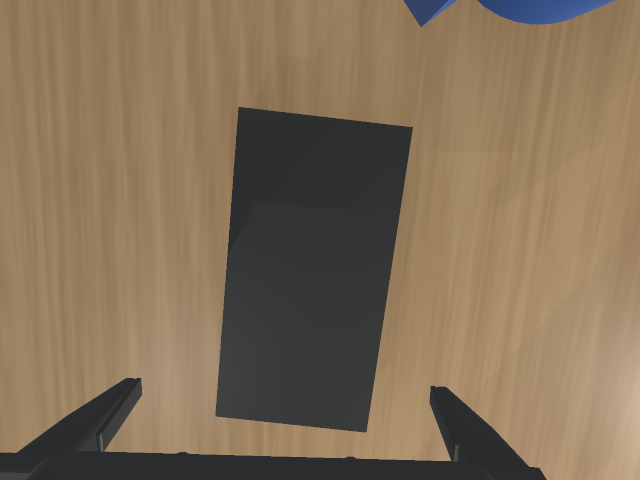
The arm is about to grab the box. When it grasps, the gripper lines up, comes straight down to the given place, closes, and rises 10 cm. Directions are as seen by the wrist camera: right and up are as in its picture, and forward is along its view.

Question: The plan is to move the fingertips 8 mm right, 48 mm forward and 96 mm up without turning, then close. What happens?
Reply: It's held firmly, and lifts cleanly.

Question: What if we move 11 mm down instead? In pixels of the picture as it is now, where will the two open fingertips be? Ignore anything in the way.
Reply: (142, 422) and (429, 430)

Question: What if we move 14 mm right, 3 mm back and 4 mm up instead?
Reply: (185, 375) and (479, 383)

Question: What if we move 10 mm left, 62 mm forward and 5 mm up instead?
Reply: (169, 334) and (375, 339)

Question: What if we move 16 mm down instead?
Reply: (142, 435) and (429, 443)
